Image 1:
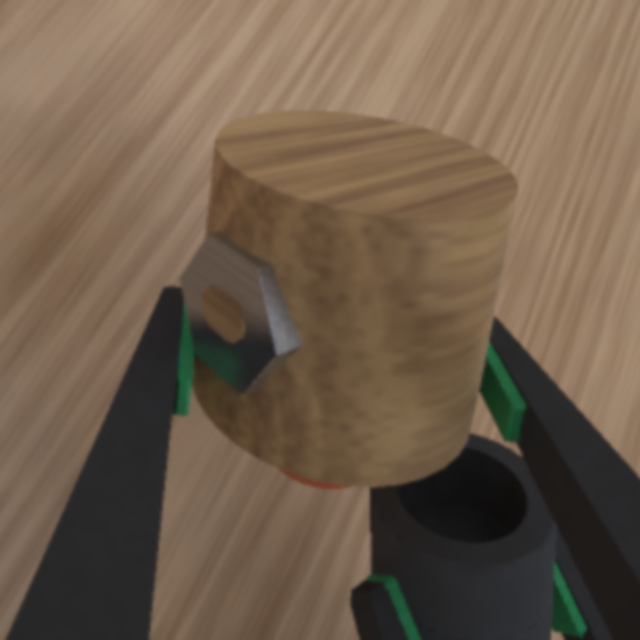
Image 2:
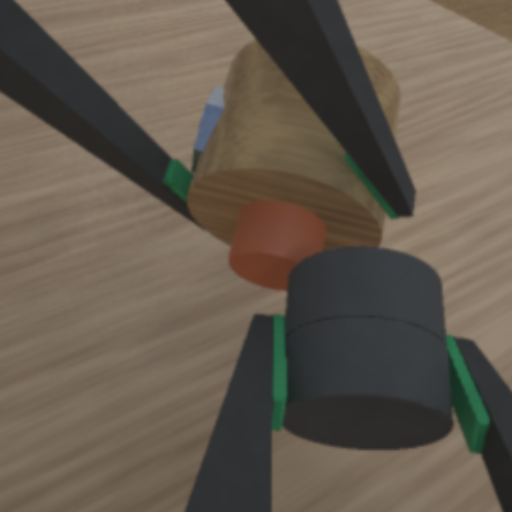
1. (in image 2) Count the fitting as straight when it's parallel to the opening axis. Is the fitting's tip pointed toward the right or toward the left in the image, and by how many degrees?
Toward the left, 8°

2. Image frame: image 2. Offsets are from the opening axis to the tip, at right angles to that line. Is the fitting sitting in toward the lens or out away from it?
out

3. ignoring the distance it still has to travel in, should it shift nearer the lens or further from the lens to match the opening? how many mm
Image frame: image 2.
nearer the lens, 11.8 mm

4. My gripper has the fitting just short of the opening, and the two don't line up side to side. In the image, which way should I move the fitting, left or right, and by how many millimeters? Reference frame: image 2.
Right, 17.4 mm

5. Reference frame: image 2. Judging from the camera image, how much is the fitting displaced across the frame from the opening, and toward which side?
17.4 mm toward the left

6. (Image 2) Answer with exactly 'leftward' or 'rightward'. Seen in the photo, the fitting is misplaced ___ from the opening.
leftward

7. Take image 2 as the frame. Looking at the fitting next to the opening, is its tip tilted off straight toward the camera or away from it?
Its tip is tilted off away from the camera.

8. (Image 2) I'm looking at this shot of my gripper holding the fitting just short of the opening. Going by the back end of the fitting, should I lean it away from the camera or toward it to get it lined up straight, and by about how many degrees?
Away from the camera, 4°
